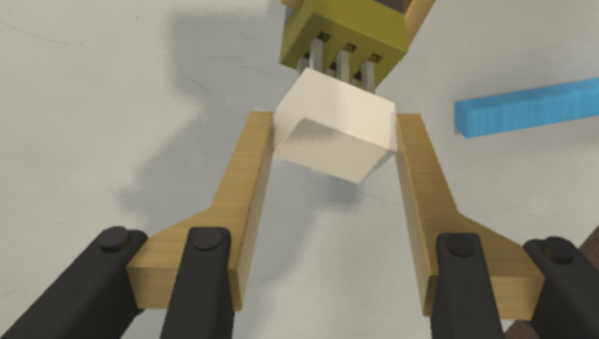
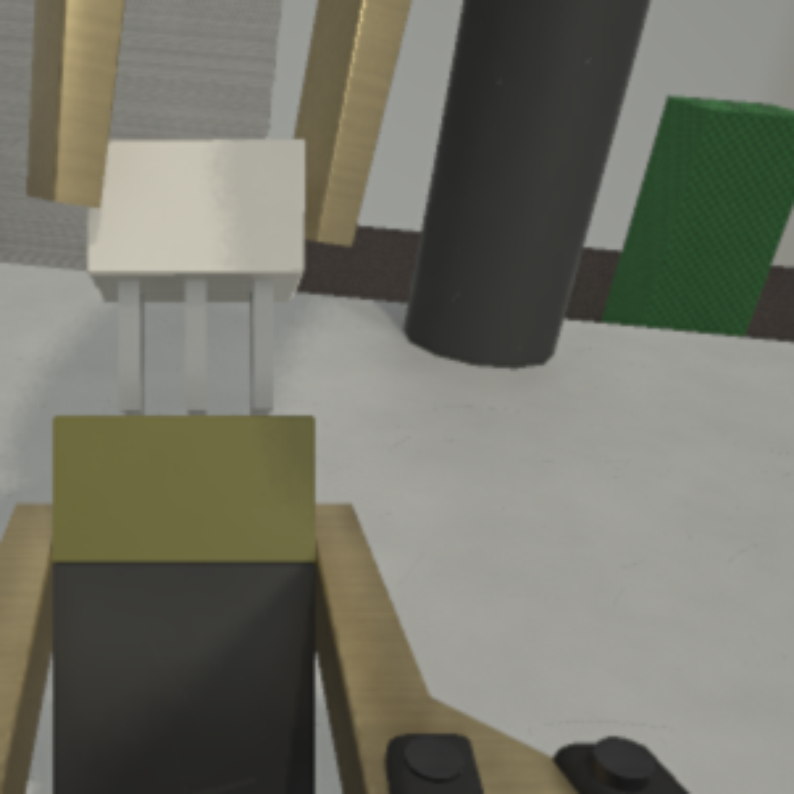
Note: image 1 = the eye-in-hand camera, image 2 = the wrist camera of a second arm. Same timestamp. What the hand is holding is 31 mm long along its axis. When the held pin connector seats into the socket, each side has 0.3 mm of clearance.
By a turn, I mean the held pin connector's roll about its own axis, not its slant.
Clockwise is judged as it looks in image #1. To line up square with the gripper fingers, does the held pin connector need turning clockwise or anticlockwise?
Anticlockwise

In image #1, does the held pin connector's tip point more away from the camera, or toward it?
Away

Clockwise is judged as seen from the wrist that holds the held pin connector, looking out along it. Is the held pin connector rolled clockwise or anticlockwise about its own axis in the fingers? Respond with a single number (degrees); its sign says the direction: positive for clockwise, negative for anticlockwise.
29
